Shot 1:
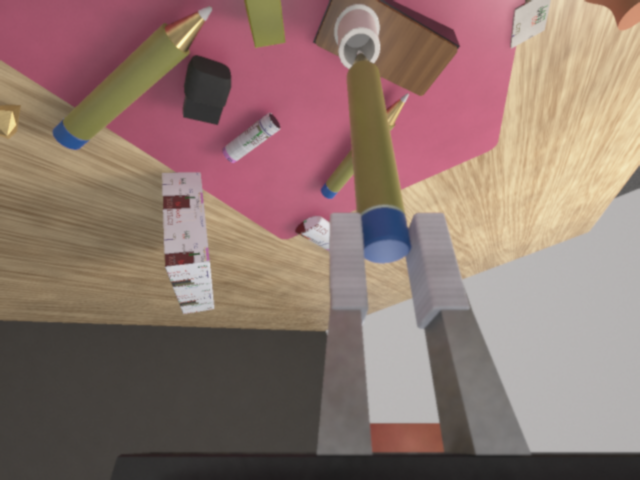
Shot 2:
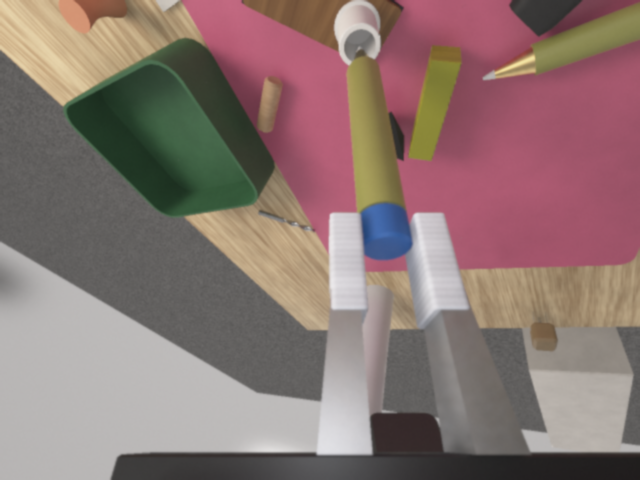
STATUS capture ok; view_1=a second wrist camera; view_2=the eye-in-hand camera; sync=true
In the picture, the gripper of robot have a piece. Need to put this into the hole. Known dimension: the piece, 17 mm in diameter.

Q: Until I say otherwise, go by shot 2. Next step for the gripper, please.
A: It's lined up and straight, so push it straight in.

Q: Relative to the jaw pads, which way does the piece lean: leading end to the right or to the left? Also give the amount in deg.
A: 0.0°
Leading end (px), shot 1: (359,51)
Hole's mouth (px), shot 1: (359,50)
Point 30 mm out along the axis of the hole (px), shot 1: (363,80)
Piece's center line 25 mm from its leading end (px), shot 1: (362,76)
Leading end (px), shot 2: (359,48)
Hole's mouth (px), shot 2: (359,46)
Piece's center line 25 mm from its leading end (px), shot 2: (363,72)
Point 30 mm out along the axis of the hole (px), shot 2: (363,76)
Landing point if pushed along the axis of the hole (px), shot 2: (359,46)
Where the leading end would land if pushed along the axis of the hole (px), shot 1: (359,50)
